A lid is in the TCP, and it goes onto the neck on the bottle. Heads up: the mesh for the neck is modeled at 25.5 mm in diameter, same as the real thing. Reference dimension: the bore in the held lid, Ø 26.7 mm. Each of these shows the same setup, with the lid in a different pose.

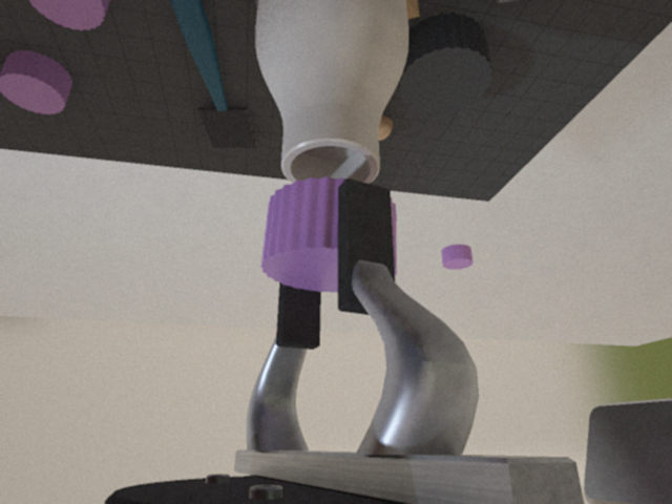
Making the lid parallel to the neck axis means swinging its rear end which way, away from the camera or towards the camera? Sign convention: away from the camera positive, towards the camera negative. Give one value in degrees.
-1

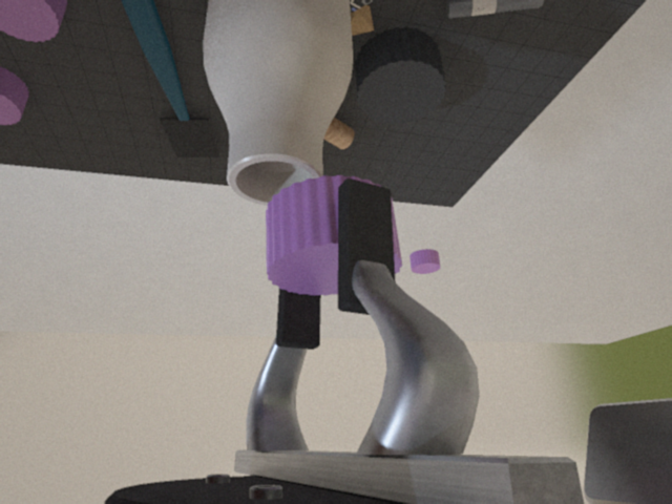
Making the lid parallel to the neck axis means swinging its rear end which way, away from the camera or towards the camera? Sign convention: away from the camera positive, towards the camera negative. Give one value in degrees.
1

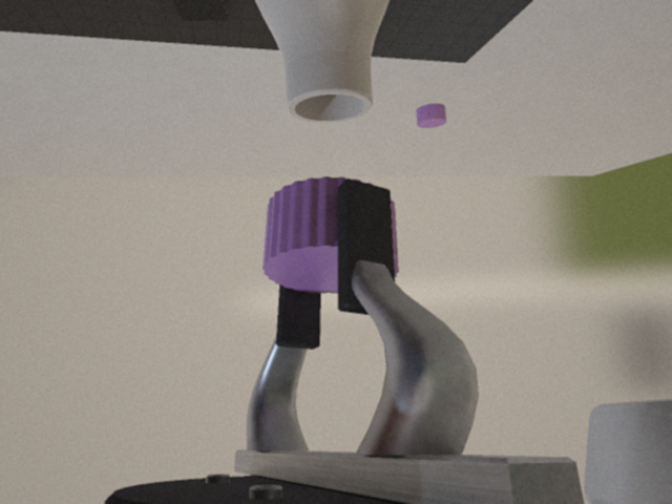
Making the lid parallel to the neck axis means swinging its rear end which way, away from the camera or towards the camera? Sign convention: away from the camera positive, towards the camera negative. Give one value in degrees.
20

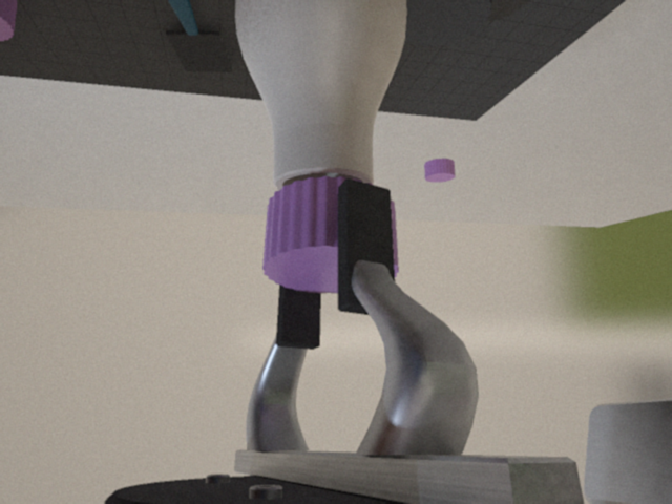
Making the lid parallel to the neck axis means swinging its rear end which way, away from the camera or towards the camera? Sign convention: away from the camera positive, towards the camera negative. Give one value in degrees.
15

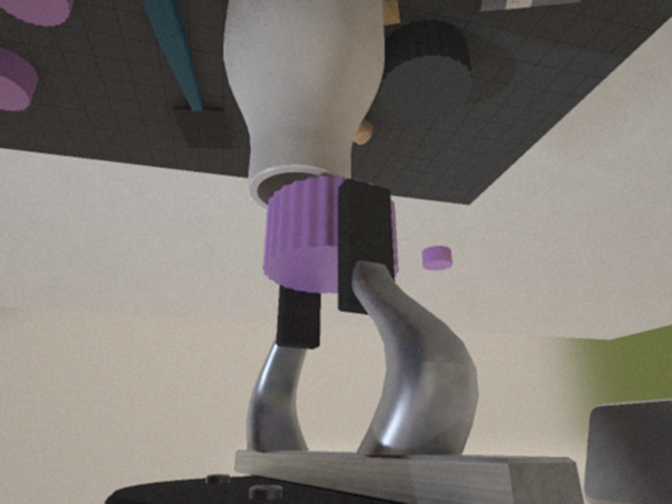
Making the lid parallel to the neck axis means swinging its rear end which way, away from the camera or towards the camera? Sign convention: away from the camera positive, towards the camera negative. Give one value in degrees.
1

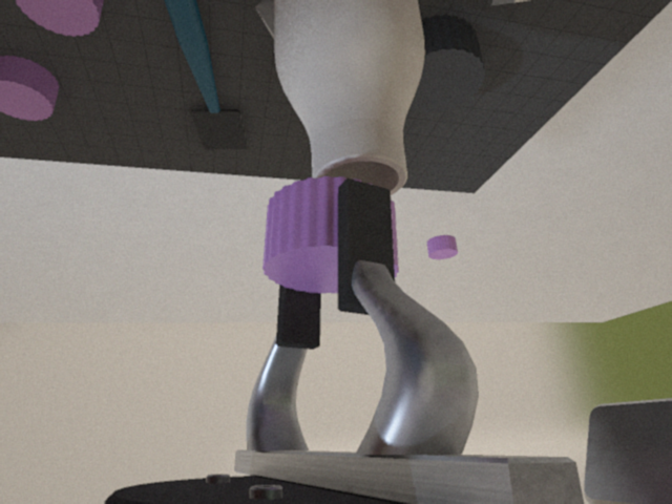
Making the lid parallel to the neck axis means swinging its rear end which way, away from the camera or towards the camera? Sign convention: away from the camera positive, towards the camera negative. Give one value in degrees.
1

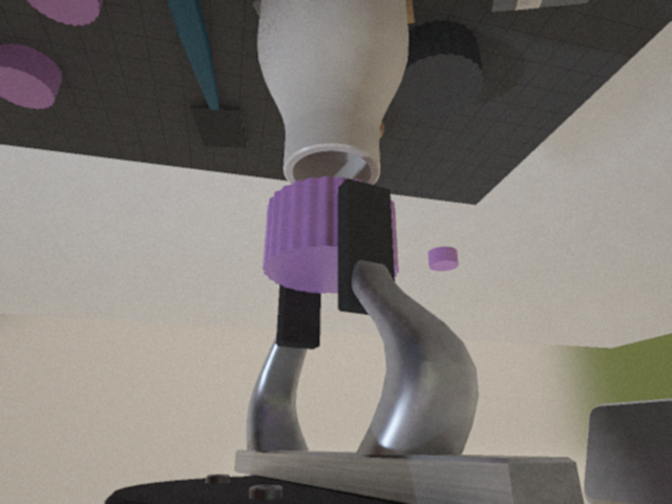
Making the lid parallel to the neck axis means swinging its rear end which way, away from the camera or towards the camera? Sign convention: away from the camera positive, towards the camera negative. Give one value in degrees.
0

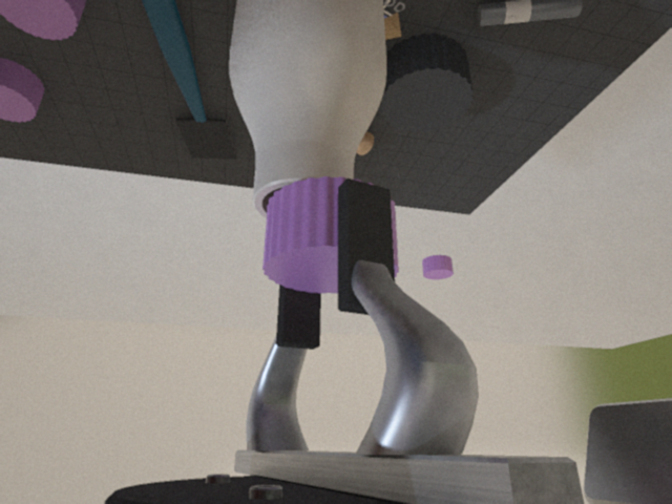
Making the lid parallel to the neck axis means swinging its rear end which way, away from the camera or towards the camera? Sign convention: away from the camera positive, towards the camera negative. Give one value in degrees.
0
